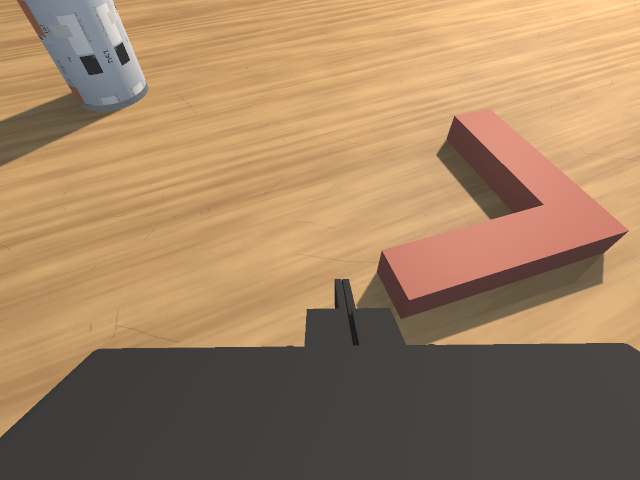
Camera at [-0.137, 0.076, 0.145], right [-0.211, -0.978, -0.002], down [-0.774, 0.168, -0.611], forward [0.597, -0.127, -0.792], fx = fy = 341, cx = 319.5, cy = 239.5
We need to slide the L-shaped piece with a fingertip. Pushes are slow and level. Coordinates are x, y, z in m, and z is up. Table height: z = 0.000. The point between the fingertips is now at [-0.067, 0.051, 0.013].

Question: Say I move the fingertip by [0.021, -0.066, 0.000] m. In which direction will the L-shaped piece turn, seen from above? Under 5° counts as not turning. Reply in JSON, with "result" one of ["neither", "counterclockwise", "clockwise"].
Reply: {"result": "neither"}

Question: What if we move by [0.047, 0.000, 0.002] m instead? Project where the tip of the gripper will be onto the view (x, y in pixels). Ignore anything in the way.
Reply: [319, 211]

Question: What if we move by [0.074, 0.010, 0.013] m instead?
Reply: [290, 162]

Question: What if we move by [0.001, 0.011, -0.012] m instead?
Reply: [316, 307]

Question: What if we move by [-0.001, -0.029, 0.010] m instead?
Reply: [408, 267]
